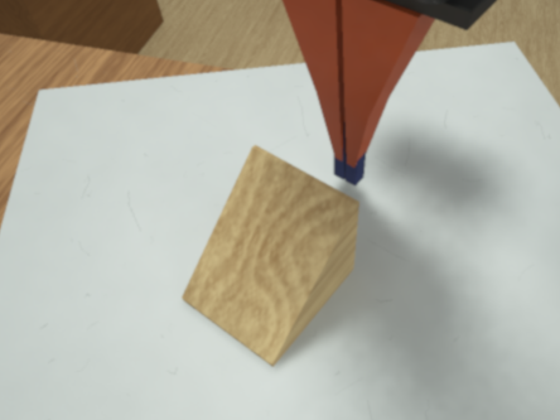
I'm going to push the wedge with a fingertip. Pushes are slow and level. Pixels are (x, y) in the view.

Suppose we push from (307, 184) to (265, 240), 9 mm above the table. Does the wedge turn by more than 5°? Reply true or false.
true
